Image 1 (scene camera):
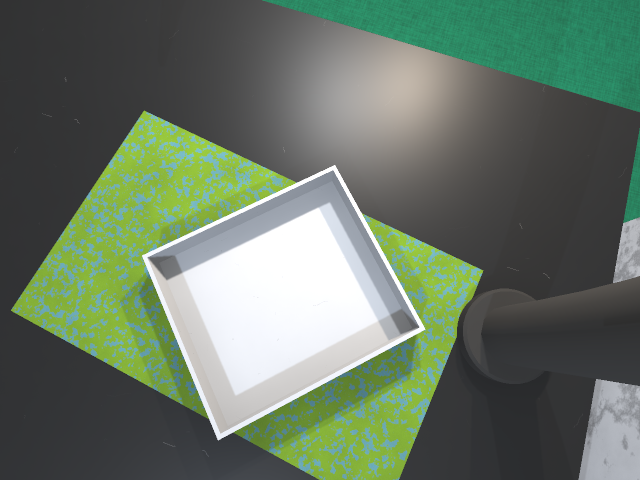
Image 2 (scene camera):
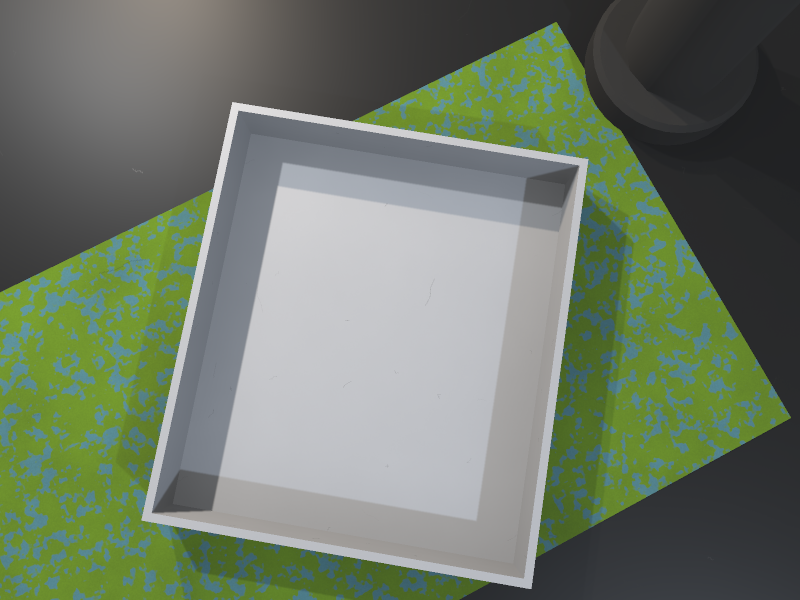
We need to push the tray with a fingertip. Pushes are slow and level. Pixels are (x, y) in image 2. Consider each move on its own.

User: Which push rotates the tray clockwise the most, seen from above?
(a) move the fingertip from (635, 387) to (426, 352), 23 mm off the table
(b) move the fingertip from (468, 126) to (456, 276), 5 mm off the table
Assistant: (b)
